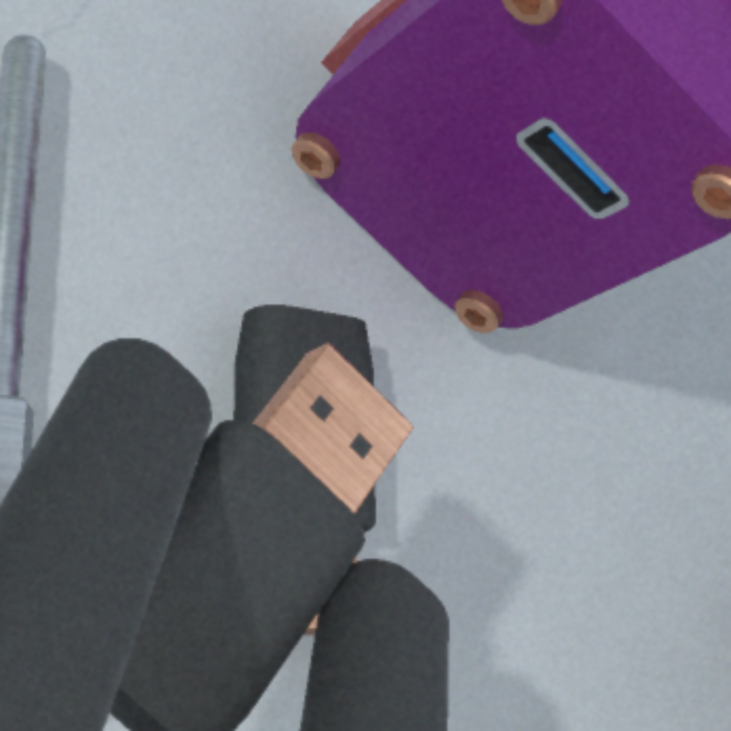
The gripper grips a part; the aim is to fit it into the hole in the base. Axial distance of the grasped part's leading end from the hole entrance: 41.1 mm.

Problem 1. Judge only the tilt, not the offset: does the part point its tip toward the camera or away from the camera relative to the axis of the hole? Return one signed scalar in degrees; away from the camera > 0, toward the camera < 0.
-2
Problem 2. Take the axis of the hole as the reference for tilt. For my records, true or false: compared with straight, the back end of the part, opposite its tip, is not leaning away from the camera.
False
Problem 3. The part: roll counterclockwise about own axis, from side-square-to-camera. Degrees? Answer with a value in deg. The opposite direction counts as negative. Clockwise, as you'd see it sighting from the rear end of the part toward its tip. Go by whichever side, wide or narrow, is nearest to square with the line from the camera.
-16
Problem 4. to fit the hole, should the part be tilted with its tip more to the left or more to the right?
left
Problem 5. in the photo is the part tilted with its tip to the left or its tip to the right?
right
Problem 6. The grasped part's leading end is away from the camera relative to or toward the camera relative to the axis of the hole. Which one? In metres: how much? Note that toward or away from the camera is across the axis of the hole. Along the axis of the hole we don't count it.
0.0031 m toward
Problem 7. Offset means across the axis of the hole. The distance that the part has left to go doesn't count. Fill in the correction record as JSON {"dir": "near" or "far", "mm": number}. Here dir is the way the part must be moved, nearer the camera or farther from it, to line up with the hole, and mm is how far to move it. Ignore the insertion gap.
{"dir": "far", "mm": 3.1}
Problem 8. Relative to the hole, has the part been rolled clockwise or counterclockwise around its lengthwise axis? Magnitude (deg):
1° clockwise
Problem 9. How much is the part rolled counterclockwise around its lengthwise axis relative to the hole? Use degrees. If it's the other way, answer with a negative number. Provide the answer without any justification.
-1
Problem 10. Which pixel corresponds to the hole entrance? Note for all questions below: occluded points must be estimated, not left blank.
x=572, y=169
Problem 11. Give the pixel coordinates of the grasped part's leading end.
x=361, y=388
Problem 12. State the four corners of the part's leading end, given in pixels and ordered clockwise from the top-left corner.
x=307, y=351, x=329, y=341, x=416, y=426, x=392, y=434
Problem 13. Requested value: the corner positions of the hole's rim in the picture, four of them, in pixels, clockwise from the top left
x=522, y=140, x=547, y=124, x=623, y=199, x=595, y=213
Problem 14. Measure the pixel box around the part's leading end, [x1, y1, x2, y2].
[307, 341, 416, 434]
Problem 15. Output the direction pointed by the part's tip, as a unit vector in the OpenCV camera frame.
[0.51, -0.65, 0.57]
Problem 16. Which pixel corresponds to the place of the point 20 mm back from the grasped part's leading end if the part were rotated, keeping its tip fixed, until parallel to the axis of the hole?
x=252, y=550
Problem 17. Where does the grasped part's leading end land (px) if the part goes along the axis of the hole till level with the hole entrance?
x=538, y=126
